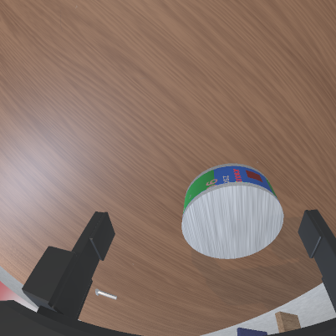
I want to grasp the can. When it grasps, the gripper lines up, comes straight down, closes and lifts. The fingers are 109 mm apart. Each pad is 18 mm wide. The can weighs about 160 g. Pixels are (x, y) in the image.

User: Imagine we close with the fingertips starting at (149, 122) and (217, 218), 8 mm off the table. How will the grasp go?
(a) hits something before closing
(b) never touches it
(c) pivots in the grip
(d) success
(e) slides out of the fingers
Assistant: a
